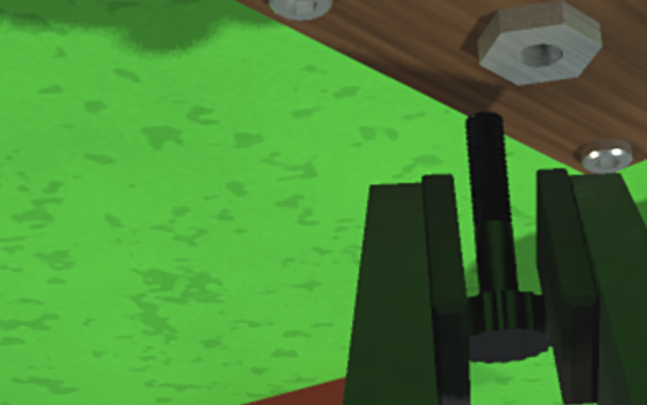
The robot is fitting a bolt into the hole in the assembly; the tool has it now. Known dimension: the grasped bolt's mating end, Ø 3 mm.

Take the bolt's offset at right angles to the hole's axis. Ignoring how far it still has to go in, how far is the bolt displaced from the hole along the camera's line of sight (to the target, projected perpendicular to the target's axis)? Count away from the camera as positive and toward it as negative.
+6.8 mm

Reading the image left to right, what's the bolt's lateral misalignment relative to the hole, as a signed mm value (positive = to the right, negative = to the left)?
-4.5 mm

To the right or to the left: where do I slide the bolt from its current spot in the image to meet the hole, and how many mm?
To the right, 4.5 mm
